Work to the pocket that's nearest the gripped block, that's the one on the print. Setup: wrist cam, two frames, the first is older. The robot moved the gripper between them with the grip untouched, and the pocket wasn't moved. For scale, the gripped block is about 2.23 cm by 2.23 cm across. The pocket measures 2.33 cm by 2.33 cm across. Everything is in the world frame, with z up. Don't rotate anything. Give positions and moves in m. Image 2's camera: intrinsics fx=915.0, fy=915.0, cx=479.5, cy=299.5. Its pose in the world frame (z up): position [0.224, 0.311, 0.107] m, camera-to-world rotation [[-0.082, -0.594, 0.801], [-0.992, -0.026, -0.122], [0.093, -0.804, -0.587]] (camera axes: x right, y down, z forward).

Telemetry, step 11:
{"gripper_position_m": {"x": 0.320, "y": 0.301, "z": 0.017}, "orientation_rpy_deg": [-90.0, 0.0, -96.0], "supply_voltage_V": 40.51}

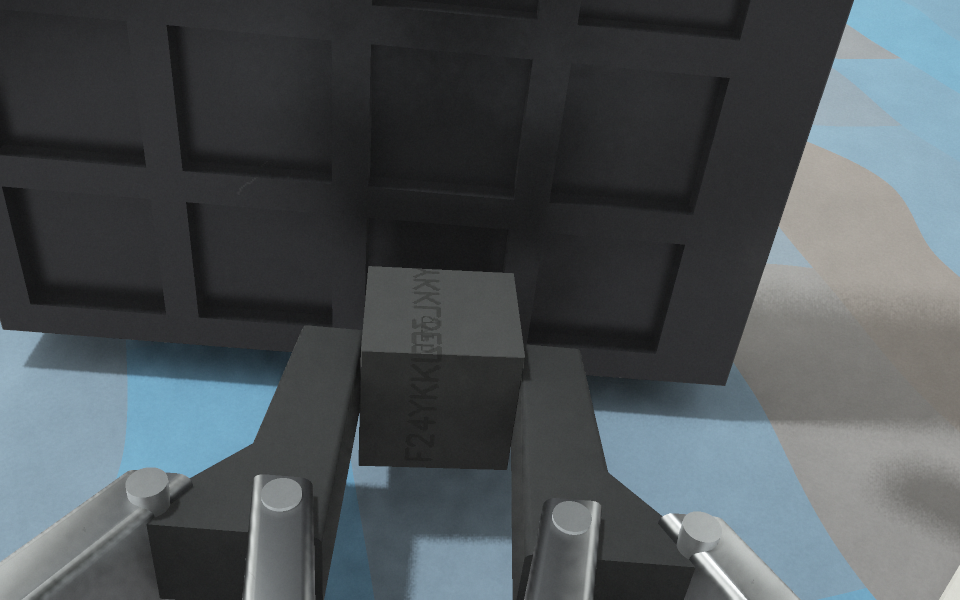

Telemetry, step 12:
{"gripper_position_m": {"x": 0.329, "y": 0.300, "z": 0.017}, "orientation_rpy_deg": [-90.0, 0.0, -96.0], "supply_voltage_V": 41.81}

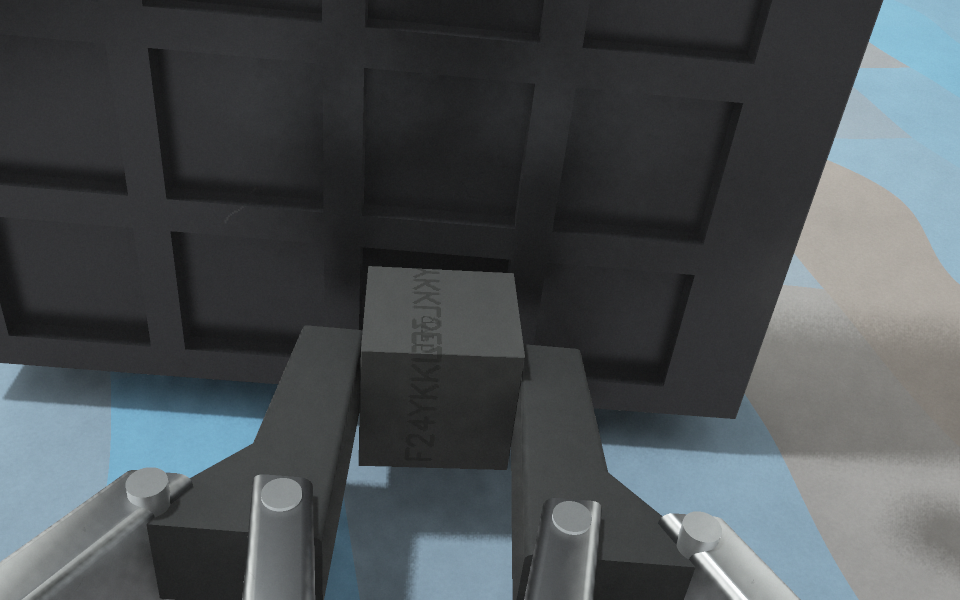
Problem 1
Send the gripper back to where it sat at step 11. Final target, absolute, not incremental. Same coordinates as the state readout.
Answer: {"x": 0.320, "y": 0.301, "z": 0.017}
